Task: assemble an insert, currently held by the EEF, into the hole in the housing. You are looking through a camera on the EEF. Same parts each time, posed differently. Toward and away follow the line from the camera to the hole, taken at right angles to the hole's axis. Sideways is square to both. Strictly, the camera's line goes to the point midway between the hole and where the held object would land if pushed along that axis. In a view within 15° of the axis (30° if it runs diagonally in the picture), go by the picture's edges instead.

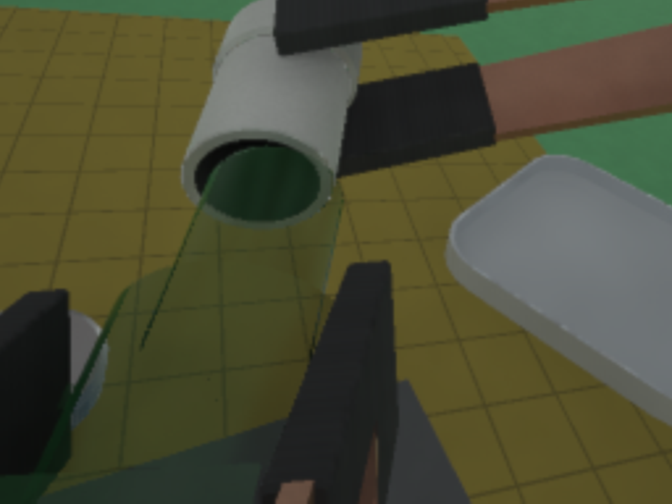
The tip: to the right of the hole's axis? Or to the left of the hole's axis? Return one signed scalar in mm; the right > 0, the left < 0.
3.7
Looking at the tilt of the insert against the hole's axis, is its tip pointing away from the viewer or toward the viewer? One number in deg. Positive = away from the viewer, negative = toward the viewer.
1
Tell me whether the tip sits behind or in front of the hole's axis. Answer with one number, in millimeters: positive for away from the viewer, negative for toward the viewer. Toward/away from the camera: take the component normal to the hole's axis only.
-10.9
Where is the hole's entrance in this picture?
(258, 182)
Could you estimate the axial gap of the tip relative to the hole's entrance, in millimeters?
9.9 mm

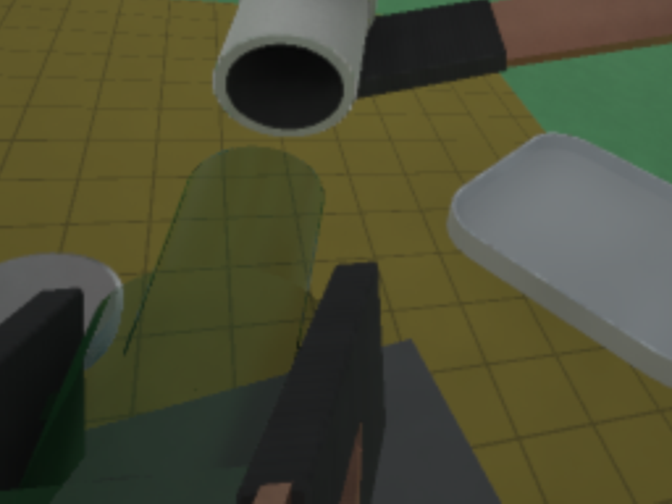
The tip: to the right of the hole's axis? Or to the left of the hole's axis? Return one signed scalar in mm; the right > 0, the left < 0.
0.0
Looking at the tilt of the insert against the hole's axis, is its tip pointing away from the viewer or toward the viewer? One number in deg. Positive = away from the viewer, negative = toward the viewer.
0
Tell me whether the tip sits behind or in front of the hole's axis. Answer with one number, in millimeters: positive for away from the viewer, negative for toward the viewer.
0.0
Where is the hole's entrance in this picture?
(285, 88)
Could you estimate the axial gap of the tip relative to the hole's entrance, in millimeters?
24.4 mm

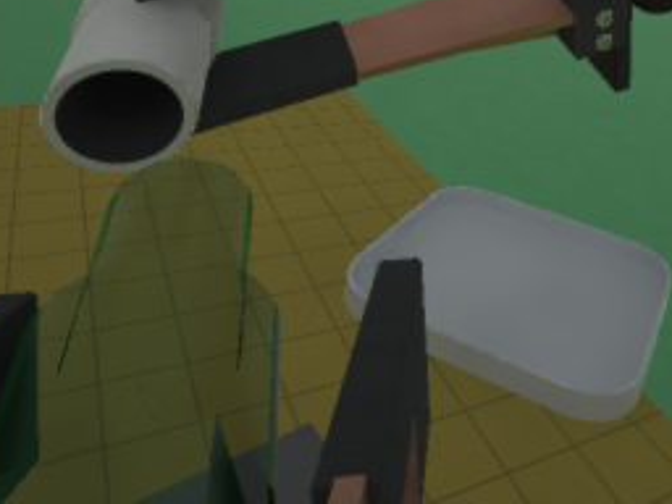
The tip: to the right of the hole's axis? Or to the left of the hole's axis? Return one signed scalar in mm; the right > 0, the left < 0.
14.5
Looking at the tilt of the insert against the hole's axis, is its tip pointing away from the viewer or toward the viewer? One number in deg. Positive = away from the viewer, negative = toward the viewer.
0
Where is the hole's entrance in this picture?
(120, 117)
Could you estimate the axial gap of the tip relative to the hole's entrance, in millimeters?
26.8 mm

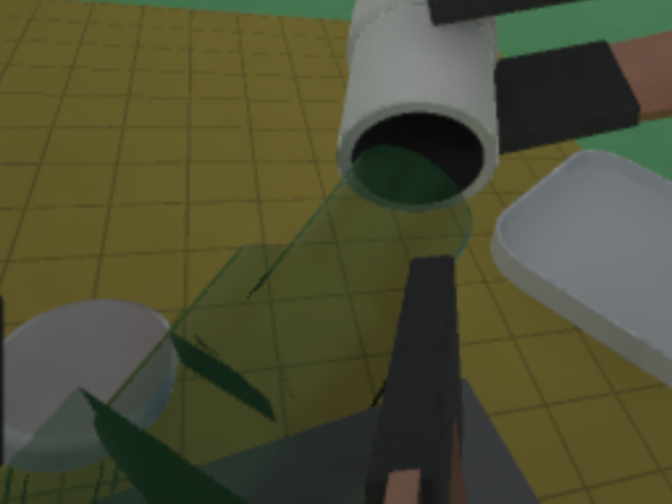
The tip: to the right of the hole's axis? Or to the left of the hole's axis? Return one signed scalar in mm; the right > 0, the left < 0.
-0.3
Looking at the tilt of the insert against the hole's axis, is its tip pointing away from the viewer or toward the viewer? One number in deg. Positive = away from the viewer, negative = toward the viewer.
-4
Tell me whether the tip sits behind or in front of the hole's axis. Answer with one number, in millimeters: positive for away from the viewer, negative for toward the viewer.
1.9
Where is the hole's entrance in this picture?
(418, 160)
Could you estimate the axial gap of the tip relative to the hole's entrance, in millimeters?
5.7 mm

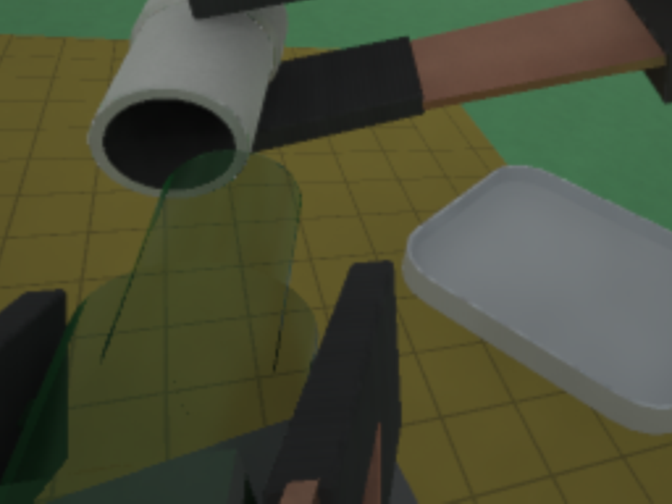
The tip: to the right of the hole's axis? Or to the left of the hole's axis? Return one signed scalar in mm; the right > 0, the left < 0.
13.2
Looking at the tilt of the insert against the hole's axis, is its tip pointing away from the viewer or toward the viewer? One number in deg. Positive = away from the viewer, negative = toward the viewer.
0
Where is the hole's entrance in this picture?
(170, 145)
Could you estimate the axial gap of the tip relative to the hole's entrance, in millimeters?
13.0 mm

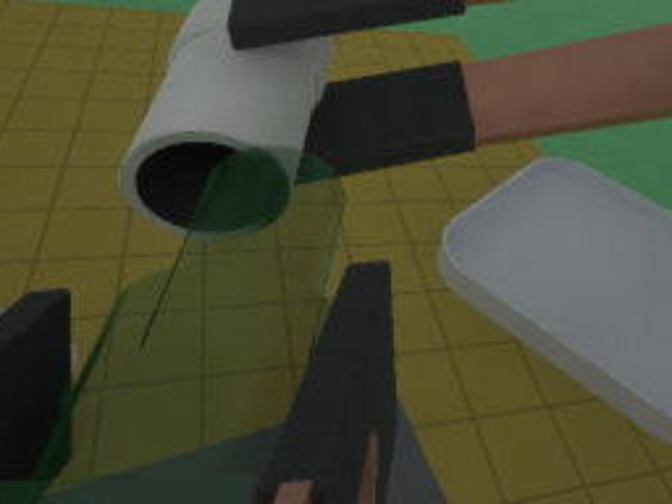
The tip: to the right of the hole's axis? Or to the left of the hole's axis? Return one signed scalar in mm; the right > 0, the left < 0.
11.9
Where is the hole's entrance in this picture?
(206, 188)
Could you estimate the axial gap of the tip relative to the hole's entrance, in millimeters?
0.7 mm

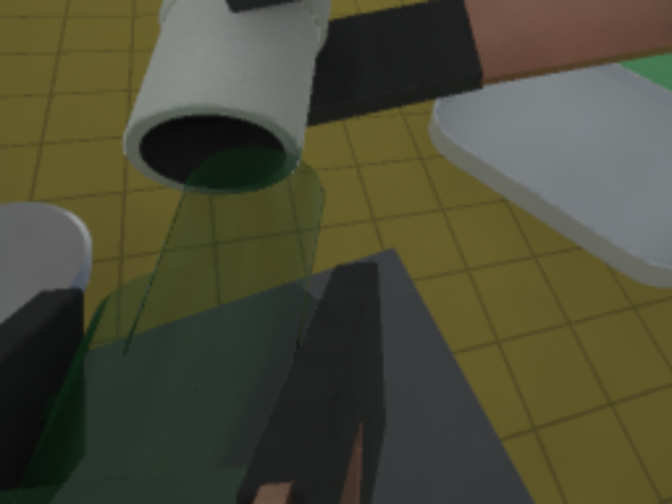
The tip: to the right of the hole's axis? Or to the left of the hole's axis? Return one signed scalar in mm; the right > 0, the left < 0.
8.3
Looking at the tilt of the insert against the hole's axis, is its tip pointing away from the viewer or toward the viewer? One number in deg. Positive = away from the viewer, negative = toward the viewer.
10
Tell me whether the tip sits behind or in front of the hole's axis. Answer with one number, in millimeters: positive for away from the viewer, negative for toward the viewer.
5.7
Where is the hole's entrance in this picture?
(214, 153)
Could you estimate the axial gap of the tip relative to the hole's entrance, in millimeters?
2.9 mm

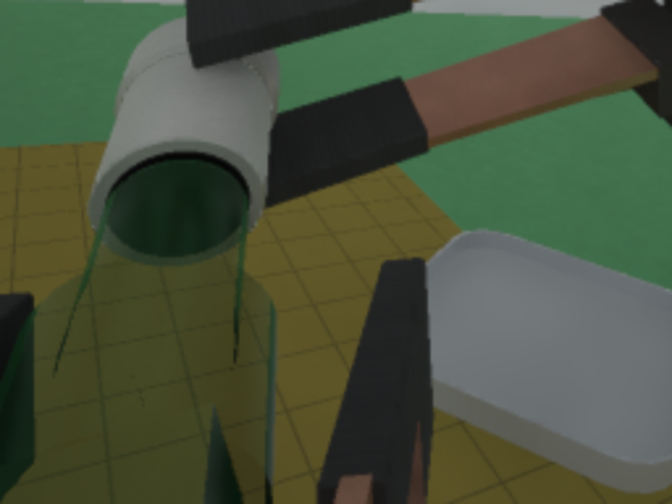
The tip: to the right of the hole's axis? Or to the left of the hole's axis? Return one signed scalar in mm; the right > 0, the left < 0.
0.0
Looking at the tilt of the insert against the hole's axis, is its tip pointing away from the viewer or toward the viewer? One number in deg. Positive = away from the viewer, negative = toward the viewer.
0
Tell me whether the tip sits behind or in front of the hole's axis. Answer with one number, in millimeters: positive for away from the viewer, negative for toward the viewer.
0.1
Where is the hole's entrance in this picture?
(179, 205)
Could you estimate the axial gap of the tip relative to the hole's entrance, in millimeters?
1.3 mm
